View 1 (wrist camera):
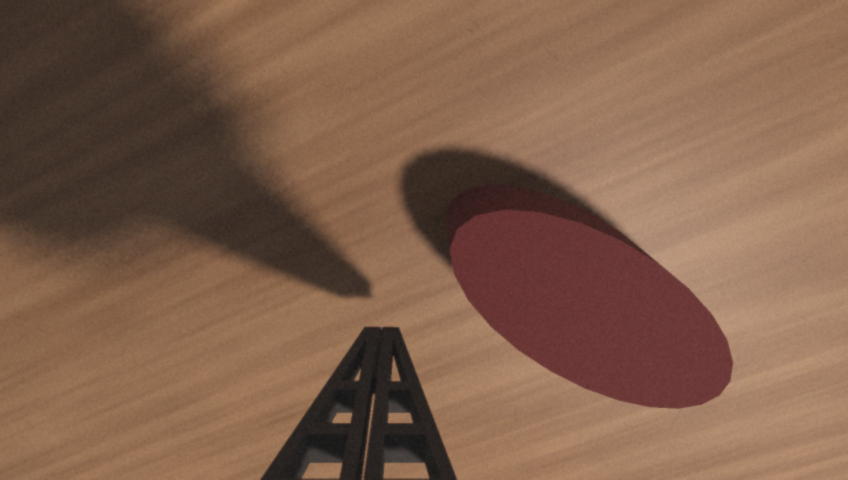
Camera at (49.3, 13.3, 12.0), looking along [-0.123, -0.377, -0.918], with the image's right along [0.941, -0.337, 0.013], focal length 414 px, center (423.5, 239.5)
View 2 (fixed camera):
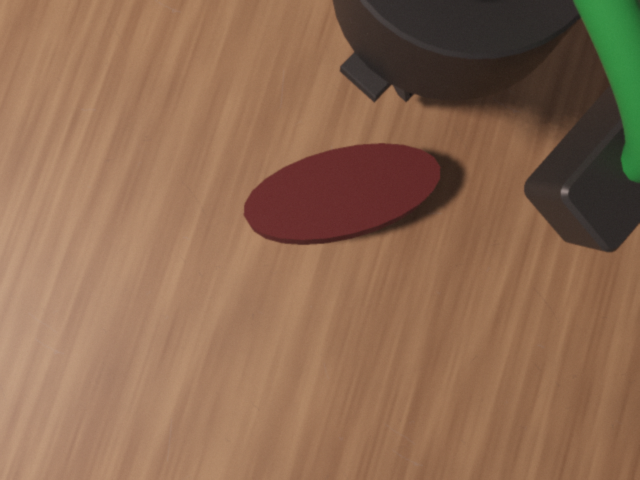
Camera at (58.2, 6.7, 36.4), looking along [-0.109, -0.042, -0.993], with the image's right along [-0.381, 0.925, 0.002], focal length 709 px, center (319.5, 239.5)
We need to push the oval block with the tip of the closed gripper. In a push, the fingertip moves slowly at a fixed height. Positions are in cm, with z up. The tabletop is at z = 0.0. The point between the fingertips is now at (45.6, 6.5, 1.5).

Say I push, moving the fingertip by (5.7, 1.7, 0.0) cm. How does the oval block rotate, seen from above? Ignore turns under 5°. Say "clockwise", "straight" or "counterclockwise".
clockwise
